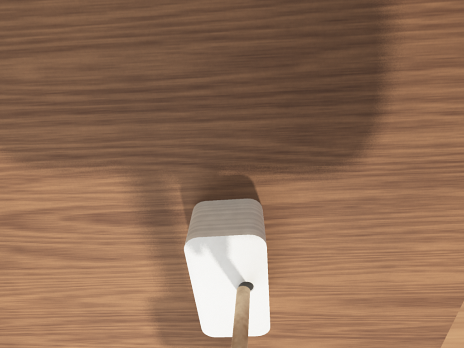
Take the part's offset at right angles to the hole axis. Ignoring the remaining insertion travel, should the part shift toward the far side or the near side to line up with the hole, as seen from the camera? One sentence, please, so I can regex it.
It should shift toward the near side.
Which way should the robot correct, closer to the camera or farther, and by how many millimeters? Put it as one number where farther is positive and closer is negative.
-1.3 mm
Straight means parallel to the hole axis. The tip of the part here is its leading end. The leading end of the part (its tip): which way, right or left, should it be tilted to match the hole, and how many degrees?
Left, 3.7°
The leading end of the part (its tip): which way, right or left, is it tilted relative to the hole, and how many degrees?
Right, 3.7°
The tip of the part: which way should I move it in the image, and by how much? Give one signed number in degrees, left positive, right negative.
3.7°
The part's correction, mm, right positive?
1.2 mm
